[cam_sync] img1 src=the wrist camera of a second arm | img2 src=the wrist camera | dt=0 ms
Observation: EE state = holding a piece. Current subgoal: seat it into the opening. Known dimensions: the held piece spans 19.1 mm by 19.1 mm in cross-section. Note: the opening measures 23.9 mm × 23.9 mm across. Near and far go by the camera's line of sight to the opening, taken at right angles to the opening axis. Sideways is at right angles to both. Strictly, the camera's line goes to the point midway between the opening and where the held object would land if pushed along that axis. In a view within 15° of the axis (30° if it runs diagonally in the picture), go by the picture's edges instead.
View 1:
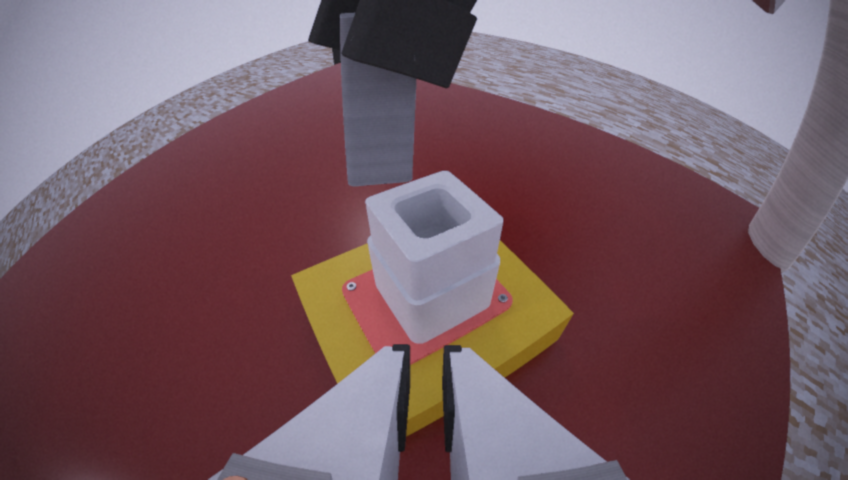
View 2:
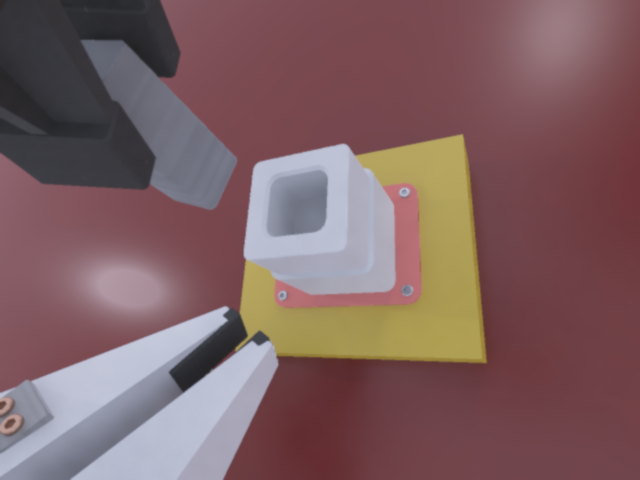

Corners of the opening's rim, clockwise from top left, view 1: [389, 202], [441, 183], [476, 215], [421, 239]
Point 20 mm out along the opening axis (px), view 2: [264, 176]
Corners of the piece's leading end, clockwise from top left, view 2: [195, 149], [239, 157], [214, 211], [170, 199]
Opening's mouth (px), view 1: [432, 208]
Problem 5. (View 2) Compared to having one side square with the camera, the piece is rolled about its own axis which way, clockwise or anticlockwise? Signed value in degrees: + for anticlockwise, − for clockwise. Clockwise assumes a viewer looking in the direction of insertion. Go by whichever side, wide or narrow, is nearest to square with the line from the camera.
+21
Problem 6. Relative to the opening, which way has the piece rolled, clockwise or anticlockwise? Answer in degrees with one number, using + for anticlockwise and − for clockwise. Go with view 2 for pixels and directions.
-18
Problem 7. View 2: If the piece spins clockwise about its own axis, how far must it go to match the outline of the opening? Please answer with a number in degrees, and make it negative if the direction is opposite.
-18
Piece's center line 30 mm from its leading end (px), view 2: [136, 122]
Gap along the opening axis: 24.9 mm
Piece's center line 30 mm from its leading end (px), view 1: [376, 74]
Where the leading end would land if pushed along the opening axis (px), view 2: [248, 208]
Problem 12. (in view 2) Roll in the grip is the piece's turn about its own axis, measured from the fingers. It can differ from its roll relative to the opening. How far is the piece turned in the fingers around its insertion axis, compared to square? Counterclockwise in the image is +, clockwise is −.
-18°
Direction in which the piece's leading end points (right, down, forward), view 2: [0.34, 0.35, 0.87]
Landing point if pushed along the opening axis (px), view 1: [384, 226]
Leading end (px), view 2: [204, 178]
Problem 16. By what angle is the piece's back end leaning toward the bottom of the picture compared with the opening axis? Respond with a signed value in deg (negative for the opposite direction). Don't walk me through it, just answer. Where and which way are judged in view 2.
-5
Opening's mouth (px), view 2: [294, 201]
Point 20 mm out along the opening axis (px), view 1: [432, 163]
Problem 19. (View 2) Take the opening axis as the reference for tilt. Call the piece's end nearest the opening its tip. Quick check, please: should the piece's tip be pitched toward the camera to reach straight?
Yes
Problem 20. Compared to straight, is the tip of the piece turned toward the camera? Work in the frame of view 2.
No
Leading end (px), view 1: [377, 168]
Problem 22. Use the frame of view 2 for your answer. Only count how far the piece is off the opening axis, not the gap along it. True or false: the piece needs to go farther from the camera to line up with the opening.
False
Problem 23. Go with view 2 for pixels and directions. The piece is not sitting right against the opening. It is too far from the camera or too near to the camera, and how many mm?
Too far from the camera, by 15.8 mm.
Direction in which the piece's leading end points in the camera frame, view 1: [-0.05, 0.75, 0.66]
